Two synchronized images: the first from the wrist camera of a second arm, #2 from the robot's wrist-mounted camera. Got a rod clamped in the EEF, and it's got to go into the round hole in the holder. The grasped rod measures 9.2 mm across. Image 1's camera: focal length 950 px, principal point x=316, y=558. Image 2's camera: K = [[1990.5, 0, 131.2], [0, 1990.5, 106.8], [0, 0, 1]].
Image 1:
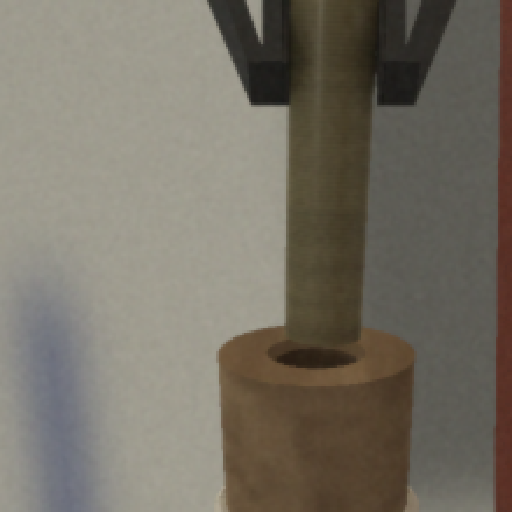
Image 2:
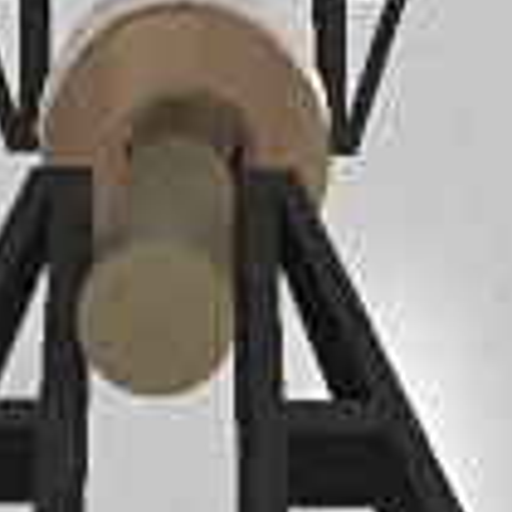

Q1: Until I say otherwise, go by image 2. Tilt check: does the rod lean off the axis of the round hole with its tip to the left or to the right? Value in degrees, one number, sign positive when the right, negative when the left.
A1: +1.8
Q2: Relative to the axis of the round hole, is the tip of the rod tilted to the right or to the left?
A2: Right
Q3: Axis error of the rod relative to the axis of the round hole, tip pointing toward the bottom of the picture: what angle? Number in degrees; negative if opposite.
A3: -1.2
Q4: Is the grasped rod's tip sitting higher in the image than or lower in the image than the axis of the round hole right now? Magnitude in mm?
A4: Lower, 2.5 mm
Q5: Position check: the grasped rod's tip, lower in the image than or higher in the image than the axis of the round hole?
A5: Lower
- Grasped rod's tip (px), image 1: x=322, y=335
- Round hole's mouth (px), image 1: x=316, y=352
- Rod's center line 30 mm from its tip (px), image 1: x=332, y=50
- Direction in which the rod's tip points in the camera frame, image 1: [-0.03, 0.87, 0.49]
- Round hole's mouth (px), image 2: x=185, y=158
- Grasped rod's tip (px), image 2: x=175, y=191
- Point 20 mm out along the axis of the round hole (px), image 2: x=188, y=195
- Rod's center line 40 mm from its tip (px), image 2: x=158, y=305
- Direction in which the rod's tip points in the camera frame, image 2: [0.05, -0.13, 0.99]
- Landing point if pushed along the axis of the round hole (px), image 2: x=175, y=189
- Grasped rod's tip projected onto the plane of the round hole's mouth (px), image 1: x=322, y=345
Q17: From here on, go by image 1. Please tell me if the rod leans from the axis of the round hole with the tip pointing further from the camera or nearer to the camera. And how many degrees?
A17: Nearer, 1.3°
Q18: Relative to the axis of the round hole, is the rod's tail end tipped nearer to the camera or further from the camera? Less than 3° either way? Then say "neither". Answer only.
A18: neither
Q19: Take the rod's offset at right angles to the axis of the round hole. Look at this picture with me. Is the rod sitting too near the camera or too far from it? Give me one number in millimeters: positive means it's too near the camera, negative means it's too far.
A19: -2.5 mm
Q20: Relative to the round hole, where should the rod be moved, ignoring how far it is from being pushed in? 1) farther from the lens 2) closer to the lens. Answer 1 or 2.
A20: 2
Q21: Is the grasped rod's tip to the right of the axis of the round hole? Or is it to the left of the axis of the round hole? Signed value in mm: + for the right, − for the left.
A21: +0.7
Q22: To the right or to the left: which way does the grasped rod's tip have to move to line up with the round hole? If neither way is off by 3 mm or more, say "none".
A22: none
